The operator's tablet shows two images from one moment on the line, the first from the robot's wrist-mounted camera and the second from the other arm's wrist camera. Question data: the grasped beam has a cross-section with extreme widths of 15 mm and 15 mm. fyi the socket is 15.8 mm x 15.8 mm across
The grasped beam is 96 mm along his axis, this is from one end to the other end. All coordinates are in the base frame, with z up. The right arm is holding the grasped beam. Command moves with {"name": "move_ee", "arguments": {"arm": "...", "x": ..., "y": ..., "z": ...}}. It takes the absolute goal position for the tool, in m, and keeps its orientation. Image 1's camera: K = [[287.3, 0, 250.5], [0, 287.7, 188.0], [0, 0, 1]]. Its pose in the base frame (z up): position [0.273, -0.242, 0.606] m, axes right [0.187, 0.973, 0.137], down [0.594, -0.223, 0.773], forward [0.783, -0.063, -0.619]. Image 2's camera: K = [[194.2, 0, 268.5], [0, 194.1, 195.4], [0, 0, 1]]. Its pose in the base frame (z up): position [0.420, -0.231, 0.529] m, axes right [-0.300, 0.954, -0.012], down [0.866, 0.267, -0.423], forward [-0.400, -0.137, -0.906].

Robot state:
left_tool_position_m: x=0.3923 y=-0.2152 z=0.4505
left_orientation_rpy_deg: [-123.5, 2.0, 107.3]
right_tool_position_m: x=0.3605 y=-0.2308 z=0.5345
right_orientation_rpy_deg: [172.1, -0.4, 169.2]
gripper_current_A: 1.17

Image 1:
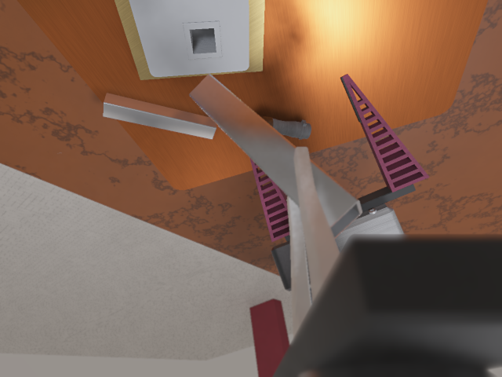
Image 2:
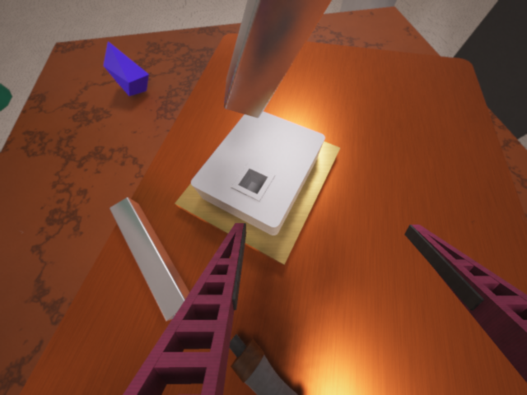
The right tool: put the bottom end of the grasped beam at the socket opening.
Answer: {"name": "move_ee", "arguments": {"arm": "right", "x": 0.3633, "y": -0.2314, "z": 0.4694}}
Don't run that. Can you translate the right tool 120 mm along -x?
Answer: {"name": "move_ee", "arguments": {"arm": "right", "x": 0.2405, "y": -0.2308, "z": 0.5345}}
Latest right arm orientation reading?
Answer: [172.1, -0.4, 169.2]
